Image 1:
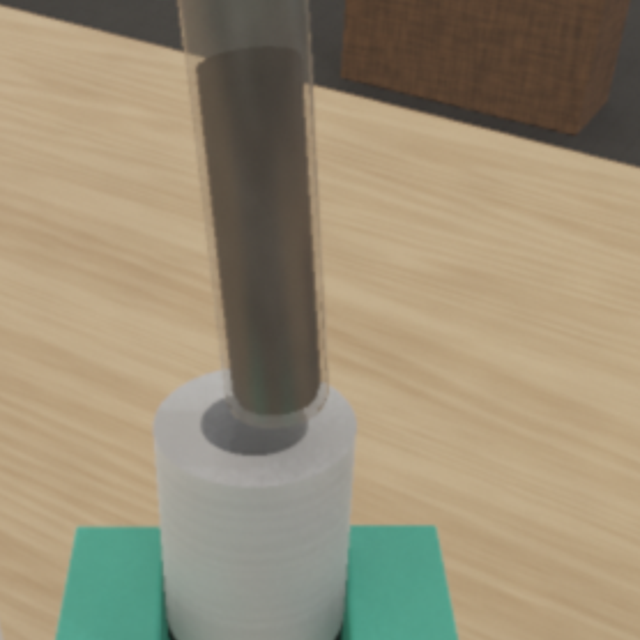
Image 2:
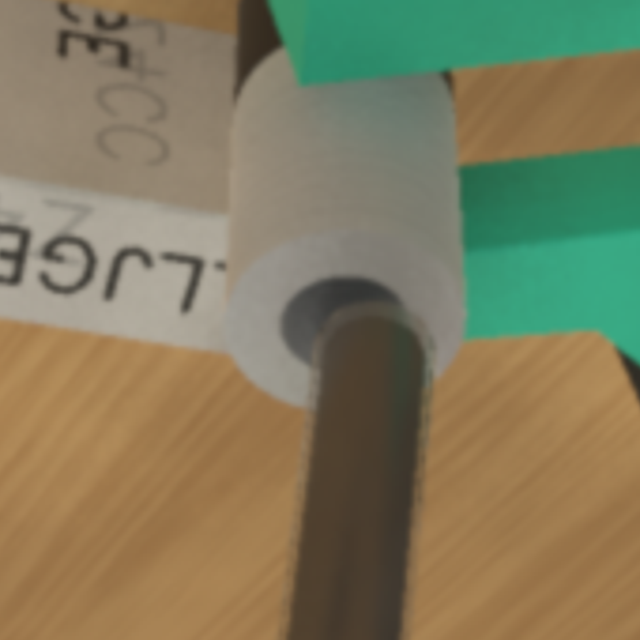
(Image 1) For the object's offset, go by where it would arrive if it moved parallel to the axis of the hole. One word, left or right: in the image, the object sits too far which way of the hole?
right
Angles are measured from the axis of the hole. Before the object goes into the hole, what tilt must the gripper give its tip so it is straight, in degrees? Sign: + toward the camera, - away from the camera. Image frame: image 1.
-5°
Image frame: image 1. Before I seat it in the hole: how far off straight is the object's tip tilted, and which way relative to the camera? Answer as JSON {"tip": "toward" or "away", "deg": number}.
{"tip": "toward", "deg": 5}
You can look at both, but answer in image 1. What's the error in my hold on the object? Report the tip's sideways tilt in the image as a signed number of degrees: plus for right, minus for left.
5°
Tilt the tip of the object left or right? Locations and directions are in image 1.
Left
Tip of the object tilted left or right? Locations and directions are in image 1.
Right
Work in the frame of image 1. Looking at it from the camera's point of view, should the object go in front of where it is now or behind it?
behind
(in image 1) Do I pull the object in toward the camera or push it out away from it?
Push it out away from the camera, 2.1 mm.
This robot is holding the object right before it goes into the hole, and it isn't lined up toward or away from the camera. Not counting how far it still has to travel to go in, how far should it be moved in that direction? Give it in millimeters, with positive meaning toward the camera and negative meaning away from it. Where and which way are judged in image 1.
-2.1 mm
